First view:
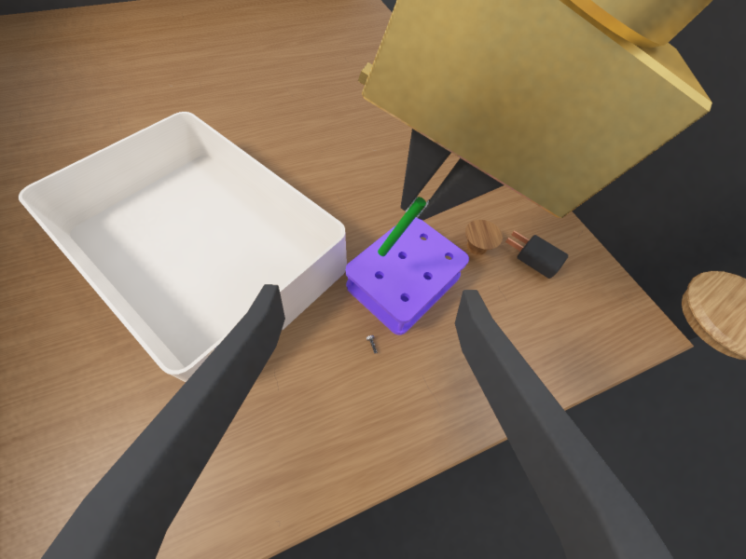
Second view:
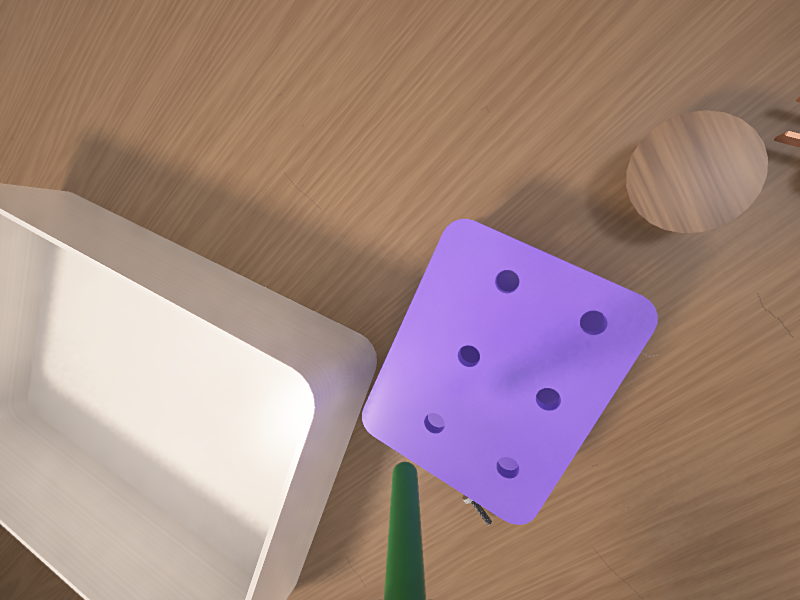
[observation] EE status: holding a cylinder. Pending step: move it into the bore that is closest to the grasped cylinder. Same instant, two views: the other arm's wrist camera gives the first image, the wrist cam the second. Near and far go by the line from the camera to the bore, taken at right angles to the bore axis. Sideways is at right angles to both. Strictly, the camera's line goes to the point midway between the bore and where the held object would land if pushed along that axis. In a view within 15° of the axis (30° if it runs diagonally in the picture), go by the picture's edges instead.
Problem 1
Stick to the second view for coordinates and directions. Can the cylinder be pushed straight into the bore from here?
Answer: Not yet. Swing the cylinder's back end 13° to the left and 15° away from the viewer, pivoting on its tip. Then guide it straight in.
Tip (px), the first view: (382, 252)
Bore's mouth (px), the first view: (379, 275)
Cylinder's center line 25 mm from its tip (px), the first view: (395, 234)
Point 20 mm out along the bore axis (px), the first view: (380, 263)
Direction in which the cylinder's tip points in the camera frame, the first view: [-0.38, 0.46, 0.80]
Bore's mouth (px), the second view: (434, 423)
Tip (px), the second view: (404, 474)
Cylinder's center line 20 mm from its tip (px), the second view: (404, 512)
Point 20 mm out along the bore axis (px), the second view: (419, 448)
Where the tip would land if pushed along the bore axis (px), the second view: (434, 423)
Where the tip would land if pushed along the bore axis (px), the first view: (379, 275)
